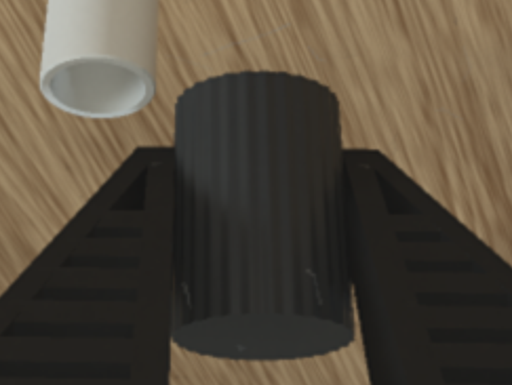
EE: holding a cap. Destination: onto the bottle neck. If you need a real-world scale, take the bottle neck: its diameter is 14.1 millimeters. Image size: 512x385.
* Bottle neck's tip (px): [97, 88]
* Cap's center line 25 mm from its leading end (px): [262, 321]
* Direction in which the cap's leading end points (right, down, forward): [0.01, -0.83, 0.56]
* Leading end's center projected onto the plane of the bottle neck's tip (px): [256, 89]

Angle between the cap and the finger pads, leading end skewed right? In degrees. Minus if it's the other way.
-0.1

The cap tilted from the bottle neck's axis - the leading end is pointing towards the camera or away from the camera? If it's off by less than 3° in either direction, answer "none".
Towards

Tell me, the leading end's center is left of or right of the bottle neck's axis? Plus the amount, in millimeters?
Right, 19.1 mm

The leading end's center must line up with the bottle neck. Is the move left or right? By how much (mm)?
Left, 19.1 mm
